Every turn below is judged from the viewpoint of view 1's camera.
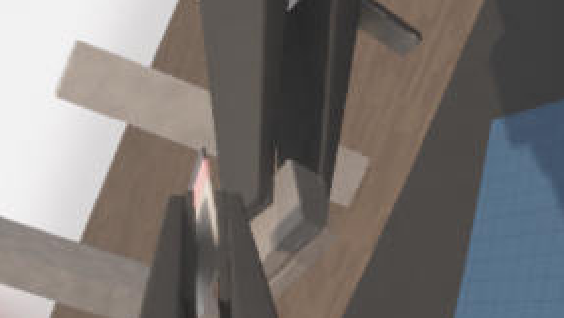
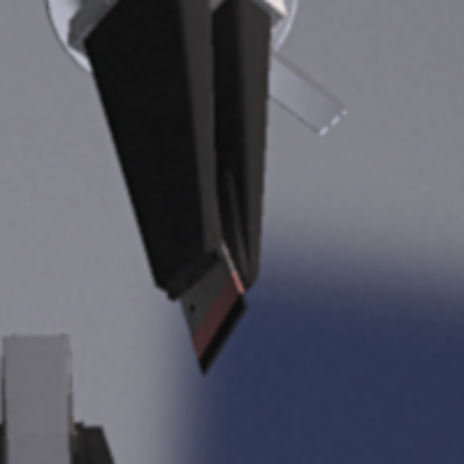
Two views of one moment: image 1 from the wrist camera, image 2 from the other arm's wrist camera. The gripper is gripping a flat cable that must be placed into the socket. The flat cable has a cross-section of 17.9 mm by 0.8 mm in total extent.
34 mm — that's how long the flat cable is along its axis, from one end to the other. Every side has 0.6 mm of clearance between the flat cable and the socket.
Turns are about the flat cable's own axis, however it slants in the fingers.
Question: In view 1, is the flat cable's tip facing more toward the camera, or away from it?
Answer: away
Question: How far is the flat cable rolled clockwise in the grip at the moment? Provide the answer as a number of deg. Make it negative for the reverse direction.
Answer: 15.1
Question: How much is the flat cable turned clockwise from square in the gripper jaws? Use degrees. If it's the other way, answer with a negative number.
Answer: 15.1
